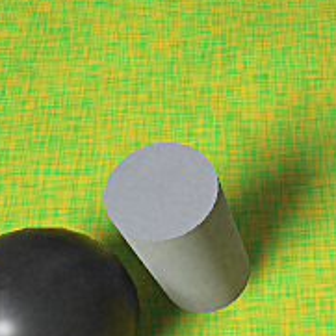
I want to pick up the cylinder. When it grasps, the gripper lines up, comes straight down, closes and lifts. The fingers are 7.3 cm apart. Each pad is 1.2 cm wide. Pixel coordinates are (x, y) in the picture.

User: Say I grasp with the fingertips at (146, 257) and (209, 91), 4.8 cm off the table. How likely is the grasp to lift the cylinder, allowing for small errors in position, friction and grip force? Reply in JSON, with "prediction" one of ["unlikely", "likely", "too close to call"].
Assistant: {"prediction": "too close to call"}
